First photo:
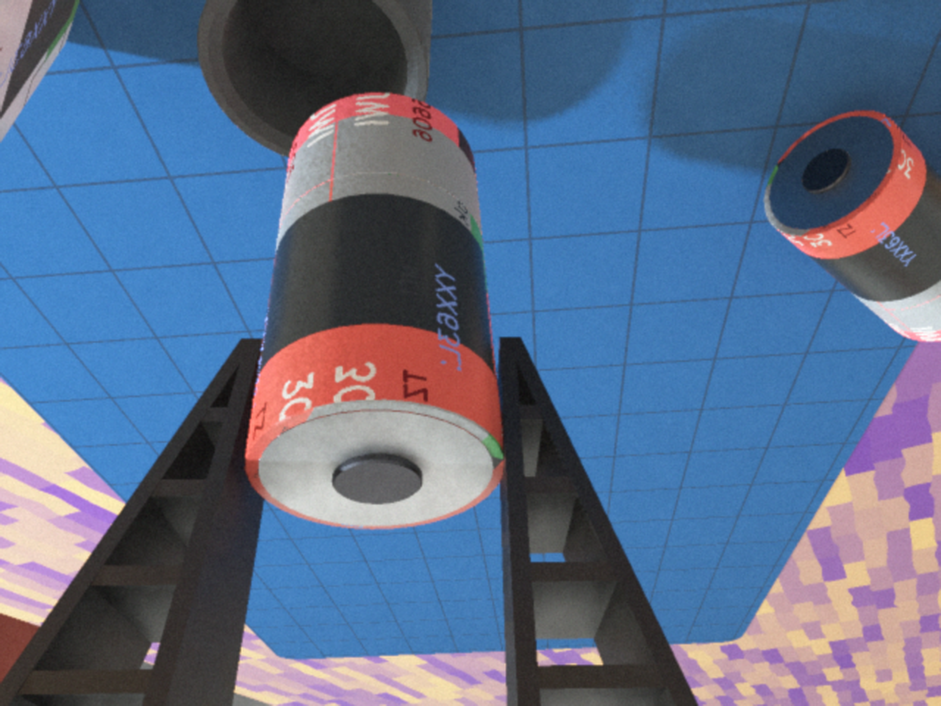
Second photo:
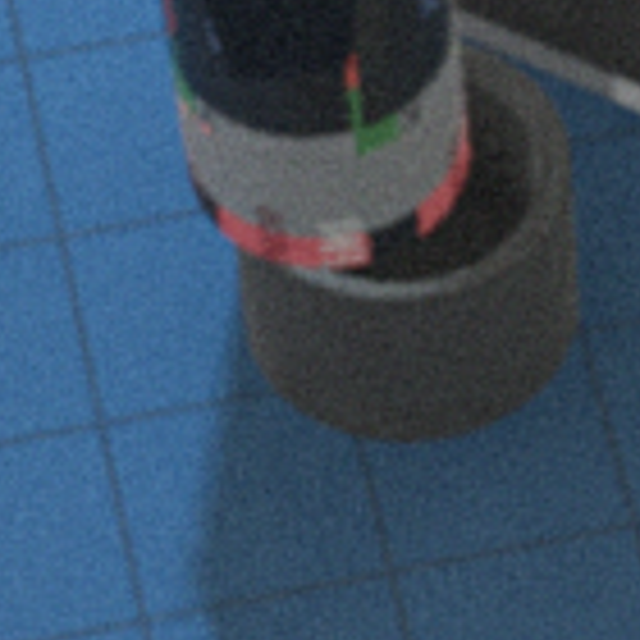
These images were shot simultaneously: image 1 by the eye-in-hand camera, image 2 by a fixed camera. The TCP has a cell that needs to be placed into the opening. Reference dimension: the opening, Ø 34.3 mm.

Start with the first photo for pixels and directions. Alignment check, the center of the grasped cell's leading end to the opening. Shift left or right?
left
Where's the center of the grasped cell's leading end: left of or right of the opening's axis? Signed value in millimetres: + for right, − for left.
15.0
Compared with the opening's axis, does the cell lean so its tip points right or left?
left
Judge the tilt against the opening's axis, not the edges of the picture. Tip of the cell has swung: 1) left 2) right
1
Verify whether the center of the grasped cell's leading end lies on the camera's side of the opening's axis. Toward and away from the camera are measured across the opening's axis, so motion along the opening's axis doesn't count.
no
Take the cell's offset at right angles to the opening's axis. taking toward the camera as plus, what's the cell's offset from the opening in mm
-4.9 mm
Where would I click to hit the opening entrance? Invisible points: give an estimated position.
(315, 72)
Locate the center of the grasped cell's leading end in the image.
(383, 174)
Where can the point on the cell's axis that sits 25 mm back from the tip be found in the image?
(381, 274)
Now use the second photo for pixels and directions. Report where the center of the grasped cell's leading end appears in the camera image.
(328, 155)
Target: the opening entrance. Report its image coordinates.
(398, 163)
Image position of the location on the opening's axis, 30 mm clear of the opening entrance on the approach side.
(384, 1)
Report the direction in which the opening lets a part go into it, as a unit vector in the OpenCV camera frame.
[-0.02, 0.56, 0.83]
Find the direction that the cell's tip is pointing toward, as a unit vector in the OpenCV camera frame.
[-0.01, 0.51, 0.86]
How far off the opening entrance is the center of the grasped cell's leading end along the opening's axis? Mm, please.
19.0 mm
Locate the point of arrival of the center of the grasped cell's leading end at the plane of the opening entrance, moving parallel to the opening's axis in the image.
(339, 255)
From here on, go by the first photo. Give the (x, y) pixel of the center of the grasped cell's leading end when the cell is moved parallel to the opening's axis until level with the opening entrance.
(390, 113)
